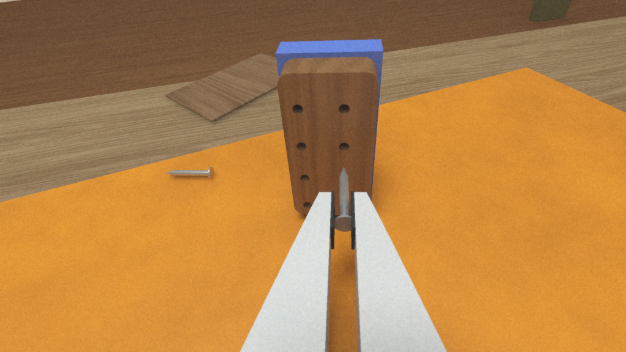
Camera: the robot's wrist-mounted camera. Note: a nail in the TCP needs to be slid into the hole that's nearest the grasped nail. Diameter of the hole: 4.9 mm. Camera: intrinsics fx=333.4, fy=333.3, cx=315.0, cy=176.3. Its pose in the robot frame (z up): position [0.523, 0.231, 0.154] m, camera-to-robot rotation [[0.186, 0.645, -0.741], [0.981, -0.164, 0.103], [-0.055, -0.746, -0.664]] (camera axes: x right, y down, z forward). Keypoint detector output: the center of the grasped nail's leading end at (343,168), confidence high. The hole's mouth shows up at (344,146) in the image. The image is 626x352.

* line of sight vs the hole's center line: 36.7 degrees
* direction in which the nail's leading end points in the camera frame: [0.05, -0.68, 0.73]
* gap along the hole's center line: 12 mm
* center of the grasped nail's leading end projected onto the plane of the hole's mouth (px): (344,153)
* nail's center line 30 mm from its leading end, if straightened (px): (342,216)

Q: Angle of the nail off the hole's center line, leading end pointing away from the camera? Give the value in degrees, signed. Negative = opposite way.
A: -1.1

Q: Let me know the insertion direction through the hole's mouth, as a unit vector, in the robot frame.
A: [-0.96, 0.27, 0.00]

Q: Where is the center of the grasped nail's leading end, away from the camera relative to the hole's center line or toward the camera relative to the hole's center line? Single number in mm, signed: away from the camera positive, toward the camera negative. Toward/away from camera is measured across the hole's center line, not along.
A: 4

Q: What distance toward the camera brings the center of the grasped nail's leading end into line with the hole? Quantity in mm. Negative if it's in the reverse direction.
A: 4

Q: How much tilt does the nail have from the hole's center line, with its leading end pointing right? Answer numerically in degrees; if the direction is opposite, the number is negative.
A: -1.8

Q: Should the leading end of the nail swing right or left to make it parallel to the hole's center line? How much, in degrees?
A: right, 1.8 degrees

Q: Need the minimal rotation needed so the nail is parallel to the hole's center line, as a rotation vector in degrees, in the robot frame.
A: [0, -1, -2]

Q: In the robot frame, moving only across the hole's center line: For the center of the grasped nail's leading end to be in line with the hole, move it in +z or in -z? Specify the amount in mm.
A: +z, 4 mm
